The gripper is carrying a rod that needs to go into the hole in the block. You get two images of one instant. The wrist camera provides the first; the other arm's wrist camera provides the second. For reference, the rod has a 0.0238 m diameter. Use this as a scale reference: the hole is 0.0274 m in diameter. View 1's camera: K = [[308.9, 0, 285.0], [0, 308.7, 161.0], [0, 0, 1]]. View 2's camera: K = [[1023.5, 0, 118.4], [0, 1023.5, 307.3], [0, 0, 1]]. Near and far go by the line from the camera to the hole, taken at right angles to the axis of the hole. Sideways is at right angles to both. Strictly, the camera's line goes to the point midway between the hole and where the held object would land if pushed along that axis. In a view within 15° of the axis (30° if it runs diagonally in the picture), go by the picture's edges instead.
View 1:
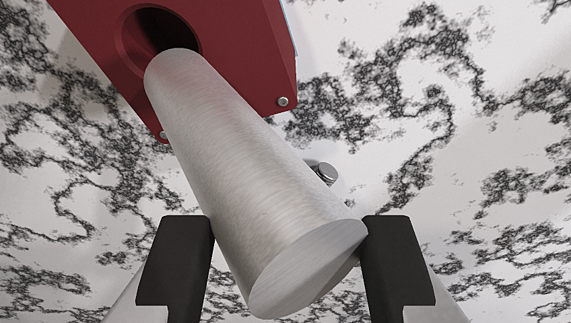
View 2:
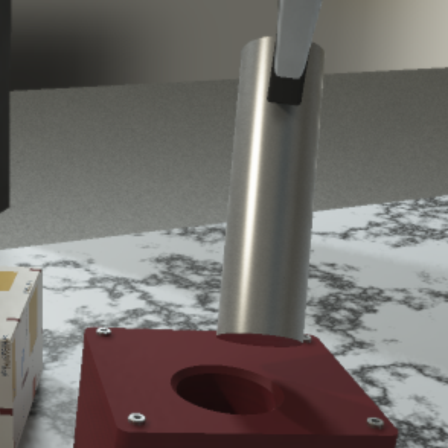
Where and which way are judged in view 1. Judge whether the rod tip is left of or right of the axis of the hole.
Right
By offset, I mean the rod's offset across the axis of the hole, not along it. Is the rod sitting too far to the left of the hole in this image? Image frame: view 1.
No
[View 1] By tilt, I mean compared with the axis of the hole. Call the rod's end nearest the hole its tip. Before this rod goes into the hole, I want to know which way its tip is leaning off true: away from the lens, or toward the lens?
Away from the lens
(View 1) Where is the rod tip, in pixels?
(180, 82)
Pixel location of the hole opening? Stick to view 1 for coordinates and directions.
(159, 49)
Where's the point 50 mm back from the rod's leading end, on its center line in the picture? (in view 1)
(235, 161)
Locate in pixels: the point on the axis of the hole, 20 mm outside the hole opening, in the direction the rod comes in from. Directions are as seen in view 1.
(140, 76)
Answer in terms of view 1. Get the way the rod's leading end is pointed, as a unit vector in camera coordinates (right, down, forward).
[-0.49, -0.55, 0.67]
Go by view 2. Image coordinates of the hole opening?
(227, 388)
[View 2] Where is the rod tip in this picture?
(259, 340)
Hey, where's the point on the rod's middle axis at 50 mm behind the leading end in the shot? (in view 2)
(273, 166)
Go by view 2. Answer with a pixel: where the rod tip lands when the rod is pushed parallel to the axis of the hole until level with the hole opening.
(253, 379)
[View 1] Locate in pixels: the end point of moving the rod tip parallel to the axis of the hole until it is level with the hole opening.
(188, 66)
